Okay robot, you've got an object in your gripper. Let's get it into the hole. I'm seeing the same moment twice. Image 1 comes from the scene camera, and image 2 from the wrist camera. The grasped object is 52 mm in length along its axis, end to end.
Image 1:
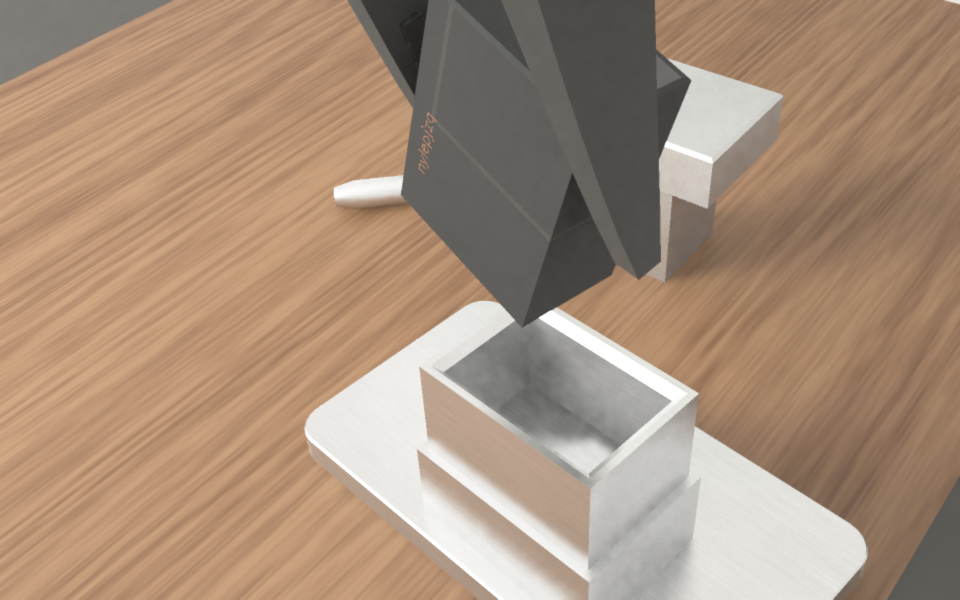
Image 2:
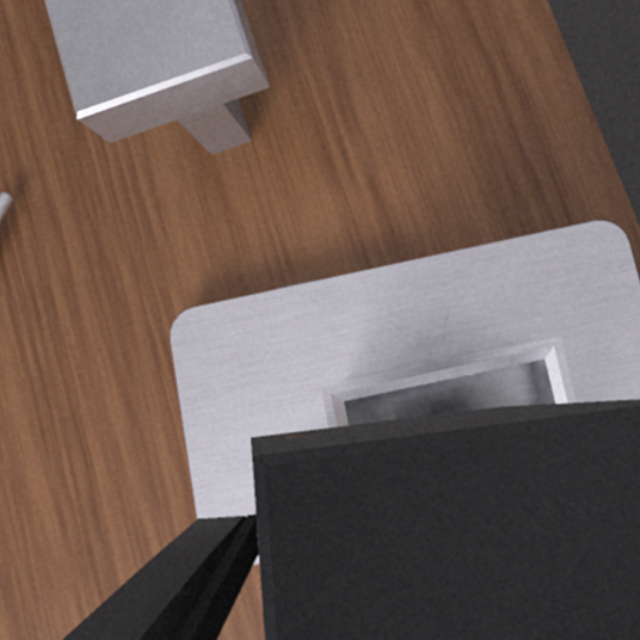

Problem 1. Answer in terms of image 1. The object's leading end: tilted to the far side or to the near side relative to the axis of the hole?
Far side
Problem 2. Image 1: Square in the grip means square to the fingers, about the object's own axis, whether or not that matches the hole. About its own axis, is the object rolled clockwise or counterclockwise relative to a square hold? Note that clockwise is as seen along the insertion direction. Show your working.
Across its leading end, its midline runs from (448, 177) to (564, 300)
Square in the fingers, that would run from (451, 175) to (561, 302)
So it's rolled about 3° counterclockwise
=> Counterclockwise
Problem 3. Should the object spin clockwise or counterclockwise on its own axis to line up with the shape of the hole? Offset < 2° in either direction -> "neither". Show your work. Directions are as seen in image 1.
Across its leading end, its midline runs from (448, 177) to (564, 300)
Matched to the hole, that would run from (441, 180) to (571, 296)
So it's rolled about 5° clockwise
=> Counterclockwise
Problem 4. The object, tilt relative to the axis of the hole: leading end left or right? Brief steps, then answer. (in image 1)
Leading end at (504, 236)
30 mm back along its center line: (533, 129)
If it were straight, that would be at (499, 105)
The difference has a component of 34.2 px right
At about 5.62 px/mm, that's 34.2 / 5.62 = 6.1 mm
Its tail end leans asin(6.1 / 30) = 12° that way, so its leading end points left
=> Left
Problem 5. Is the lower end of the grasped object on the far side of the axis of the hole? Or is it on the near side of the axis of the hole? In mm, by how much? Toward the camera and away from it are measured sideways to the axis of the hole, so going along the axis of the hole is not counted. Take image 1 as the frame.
6.5 mm to the far side
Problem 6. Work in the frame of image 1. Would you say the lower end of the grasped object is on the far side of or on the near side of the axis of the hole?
Far side
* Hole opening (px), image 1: (555, 379)
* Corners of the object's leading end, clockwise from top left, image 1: (405, 198), (489, 157), (605, 276), (521, 325)
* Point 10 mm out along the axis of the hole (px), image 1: (555, 345)
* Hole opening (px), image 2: (458, 447)
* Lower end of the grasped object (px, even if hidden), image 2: (389, 501)
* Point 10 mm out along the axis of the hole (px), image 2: (459, 452)
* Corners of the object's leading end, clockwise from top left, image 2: (255, 441), (496, 411), (516, 558), (267, 604)
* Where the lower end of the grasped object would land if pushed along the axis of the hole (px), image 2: (403, 470)
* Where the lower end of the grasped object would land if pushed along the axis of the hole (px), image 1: (509, 359)
